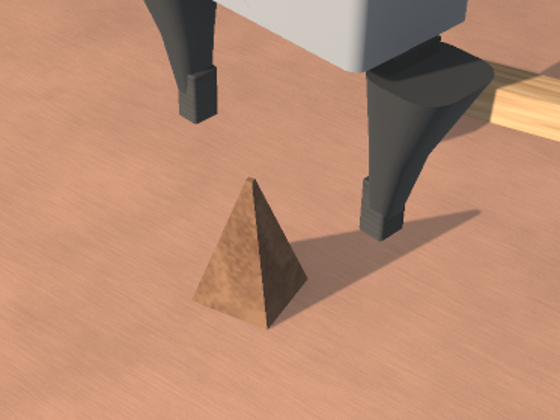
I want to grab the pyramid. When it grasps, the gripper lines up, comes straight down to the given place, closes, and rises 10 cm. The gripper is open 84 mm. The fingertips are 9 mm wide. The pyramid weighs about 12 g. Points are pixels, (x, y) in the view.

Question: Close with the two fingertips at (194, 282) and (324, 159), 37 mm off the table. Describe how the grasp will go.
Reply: It's held firmly, and lifts cleanly.
